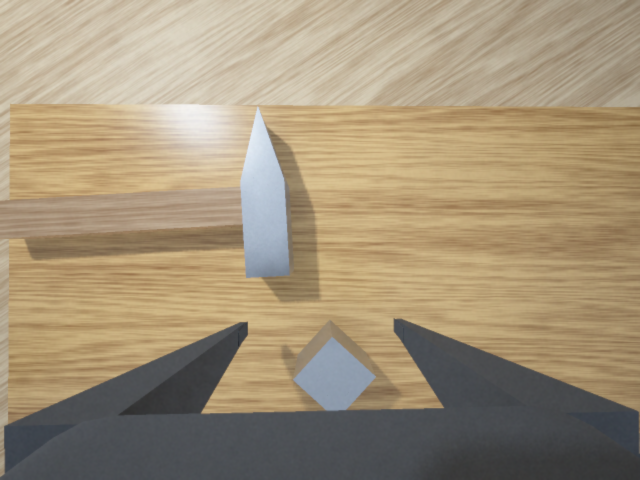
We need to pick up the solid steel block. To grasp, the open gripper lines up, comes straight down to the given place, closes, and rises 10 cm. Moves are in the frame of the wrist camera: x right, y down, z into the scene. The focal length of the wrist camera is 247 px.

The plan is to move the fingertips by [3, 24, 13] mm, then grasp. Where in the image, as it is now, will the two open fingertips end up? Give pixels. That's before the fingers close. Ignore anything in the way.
[257, 356] and [391, 353]

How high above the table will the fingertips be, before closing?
18 mm

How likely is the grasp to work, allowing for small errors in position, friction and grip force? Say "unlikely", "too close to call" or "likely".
too close to call

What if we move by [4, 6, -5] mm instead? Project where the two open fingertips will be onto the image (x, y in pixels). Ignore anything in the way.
[252, 340] and [402, 337]

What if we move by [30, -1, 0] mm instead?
[296, 326] and [441, 323]
